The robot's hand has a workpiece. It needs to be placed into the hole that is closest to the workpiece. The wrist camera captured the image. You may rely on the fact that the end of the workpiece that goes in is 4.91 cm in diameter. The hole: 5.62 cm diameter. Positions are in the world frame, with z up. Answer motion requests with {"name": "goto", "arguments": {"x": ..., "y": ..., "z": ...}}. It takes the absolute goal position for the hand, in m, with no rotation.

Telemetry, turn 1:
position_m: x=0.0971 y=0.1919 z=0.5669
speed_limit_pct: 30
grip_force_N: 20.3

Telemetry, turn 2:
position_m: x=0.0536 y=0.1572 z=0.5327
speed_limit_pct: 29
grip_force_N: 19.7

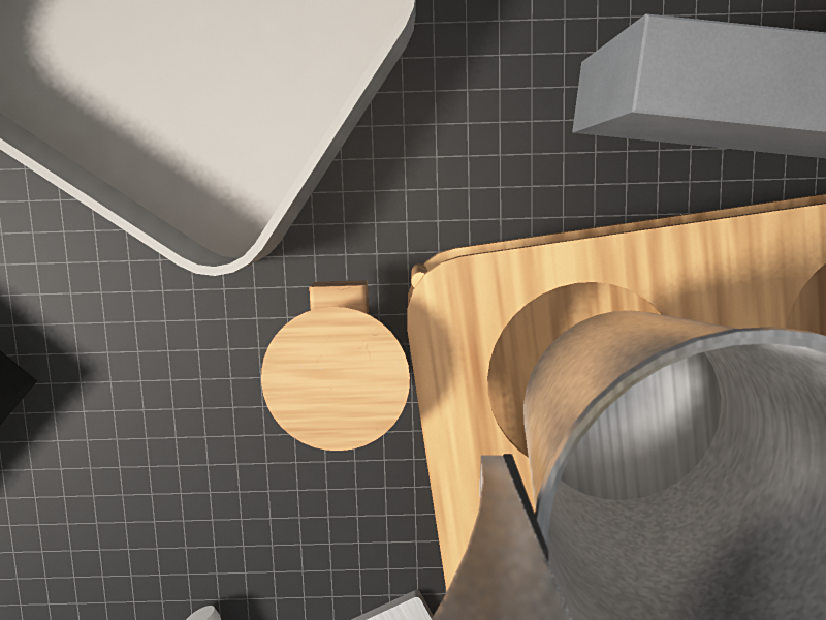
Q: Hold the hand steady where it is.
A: {"name": "goto", "arguments": {"x": 0.0536, "y": 0.1572, "z": 0.5327}}
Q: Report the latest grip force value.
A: 19.7 N
